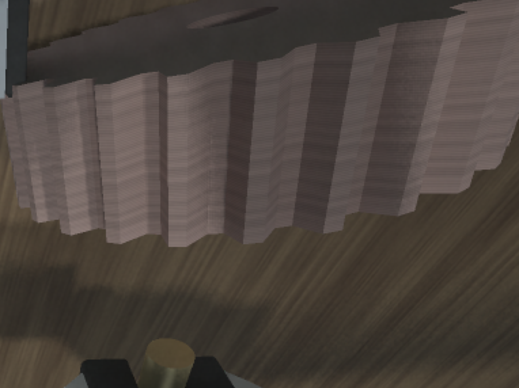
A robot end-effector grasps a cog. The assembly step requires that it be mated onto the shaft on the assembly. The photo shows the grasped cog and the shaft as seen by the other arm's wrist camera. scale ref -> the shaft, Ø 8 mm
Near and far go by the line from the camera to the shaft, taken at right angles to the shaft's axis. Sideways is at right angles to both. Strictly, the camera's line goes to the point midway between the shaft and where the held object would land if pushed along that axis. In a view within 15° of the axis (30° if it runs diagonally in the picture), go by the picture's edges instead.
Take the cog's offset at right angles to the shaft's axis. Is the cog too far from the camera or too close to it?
Too far from the camera, by 1.6 mm.

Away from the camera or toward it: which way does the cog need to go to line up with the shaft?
toward

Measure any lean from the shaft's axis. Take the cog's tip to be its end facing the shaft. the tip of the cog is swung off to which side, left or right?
right

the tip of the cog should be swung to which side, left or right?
left

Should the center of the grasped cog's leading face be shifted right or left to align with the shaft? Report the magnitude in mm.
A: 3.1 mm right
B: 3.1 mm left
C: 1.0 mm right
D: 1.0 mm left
C

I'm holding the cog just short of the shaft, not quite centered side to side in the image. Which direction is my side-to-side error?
Leftward.

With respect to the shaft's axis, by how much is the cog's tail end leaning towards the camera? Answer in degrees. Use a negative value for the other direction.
-2

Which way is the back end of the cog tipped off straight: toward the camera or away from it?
The back end is tipped away from the camera.
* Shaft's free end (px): [170, 352]
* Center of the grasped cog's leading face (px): [223, 153]
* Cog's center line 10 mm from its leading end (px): [228, 67]
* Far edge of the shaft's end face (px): [174, 339]
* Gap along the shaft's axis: 32.9 mm
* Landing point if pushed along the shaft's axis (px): [166, 346]
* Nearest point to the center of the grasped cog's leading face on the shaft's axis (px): [230, 158]
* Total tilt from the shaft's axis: 14°
